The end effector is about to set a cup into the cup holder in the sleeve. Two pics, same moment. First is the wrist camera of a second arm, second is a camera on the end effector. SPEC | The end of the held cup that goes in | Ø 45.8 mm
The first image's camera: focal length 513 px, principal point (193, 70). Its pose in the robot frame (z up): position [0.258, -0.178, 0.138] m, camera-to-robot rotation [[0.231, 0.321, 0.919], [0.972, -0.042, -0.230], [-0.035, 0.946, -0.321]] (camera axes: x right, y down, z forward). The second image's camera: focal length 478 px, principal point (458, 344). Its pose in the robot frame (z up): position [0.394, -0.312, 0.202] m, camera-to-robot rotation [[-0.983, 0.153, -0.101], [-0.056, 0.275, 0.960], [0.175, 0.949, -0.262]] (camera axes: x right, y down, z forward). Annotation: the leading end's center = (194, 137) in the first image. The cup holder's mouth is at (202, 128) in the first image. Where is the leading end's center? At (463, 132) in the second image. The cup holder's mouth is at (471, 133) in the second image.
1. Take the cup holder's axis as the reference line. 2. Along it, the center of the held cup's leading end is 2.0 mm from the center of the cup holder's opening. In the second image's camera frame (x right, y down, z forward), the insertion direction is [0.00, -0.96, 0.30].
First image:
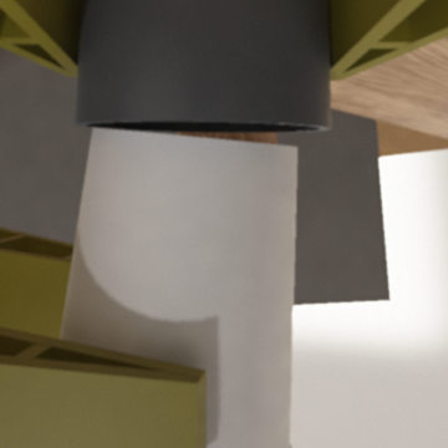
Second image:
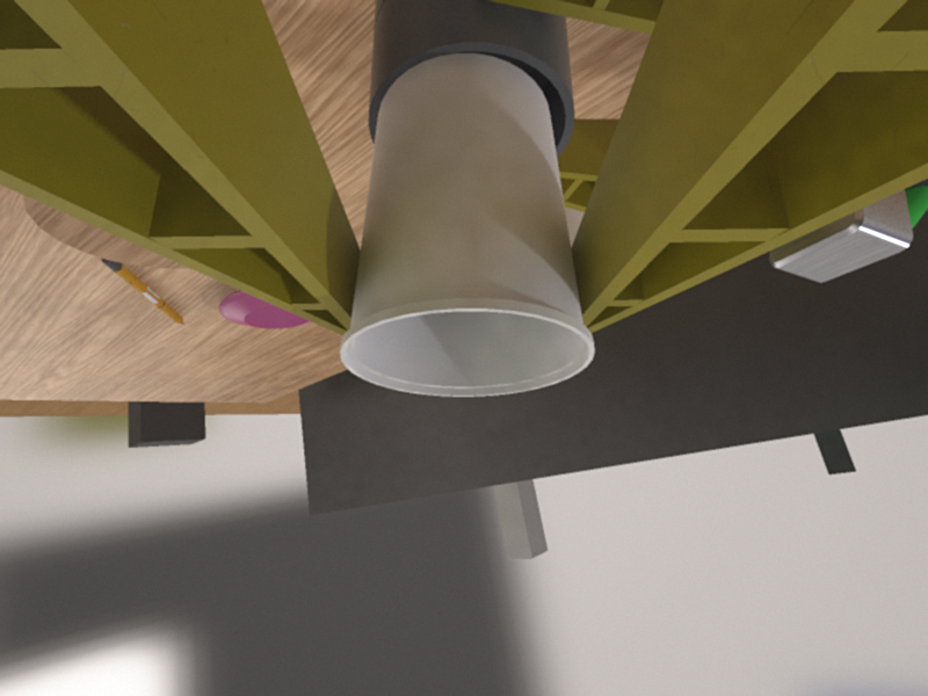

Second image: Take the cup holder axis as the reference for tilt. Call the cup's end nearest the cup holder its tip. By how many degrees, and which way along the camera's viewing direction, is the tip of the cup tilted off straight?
5° away from the camera
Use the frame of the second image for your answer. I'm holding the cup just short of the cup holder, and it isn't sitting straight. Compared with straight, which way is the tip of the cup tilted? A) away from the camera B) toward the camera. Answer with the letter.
A
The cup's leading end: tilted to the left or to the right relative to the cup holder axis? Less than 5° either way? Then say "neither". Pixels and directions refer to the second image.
neither
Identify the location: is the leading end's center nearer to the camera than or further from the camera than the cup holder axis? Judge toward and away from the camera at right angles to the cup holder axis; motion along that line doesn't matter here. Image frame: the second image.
nearer
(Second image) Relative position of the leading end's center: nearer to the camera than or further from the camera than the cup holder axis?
nearer
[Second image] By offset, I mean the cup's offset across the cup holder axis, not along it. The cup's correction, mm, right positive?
2.0 mm
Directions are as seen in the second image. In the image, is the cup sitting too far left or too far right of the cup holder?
Left
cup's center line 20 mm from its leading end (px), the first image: (186, 227)
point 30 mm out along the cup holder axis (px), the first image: (200, 269)
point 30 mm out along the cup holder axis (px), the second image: (472, 229)
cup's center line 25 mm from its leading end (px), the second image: (464, 209)
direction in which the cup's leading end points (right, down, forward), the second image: [-0.01, -0.93, 0.37]
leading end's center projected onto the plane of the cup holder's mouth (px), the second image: (463, 126)
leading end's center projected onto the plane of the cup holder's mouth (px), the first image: (195, 128)
